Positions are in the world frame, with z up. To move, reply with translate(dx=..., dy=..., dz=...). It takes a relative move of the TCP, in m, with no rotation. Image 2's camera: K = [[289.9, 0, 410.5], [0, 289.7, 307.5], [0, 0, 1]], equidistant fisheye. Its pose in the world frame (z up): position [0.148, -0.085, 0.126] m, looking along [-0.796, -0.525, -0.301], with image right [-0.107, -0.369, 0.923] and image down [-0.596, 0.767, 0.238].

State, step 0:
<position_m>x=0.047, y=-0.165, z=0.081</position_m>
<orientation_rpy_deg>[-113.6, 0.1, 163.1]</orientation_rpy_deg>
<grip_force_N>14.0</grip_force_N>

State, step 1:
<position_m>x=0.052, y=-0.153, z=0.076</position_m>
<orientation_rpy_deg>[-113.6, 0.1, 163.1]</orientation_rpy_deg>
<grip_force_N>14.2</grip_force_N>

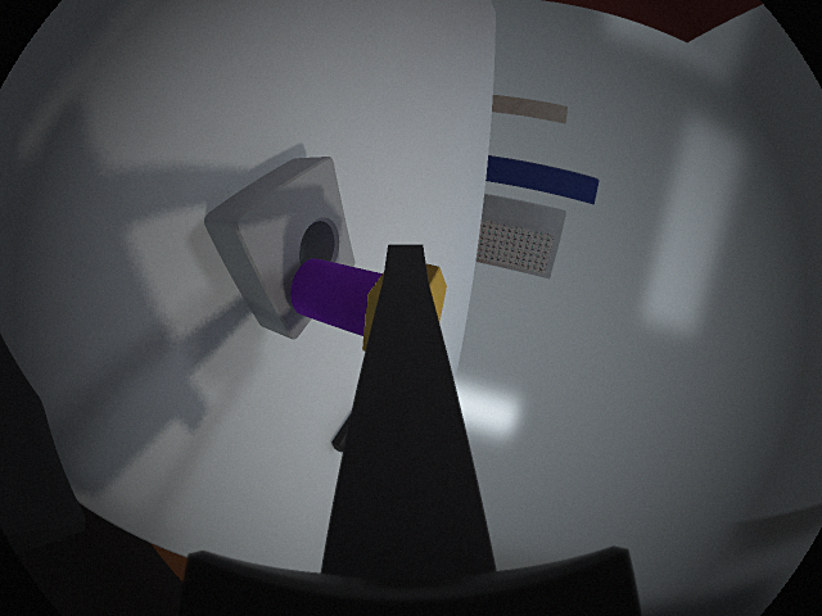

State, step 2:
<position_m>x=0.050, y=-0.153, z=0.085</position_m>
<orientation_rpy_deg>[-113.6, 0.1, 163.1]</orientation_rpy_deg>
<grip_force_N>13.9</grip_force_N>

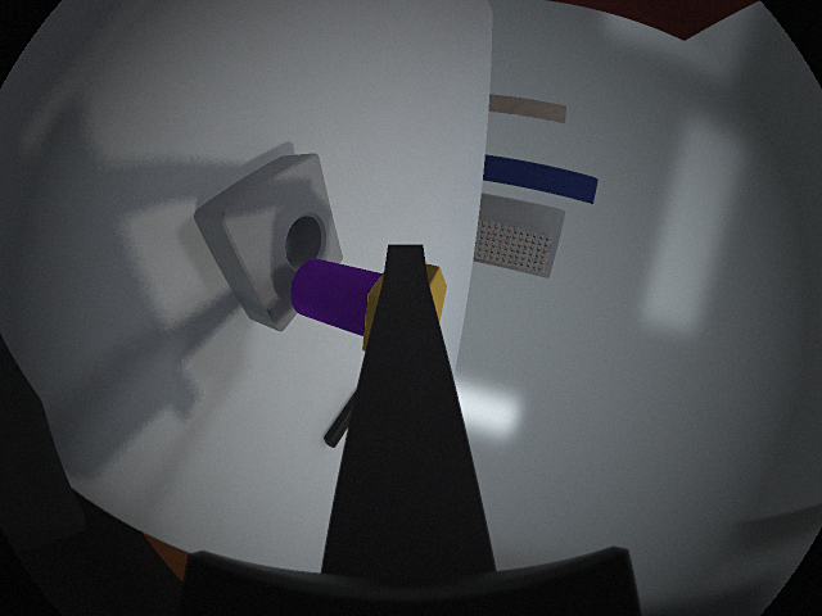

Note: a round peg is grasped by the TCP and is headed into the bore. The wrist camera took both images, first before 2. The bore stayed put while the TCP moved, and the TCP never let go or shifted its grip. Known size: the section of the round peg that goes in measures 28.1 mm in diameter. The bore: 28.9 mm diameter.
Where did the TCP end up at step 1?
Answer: x=0.052, y=-0.153, z=0.076
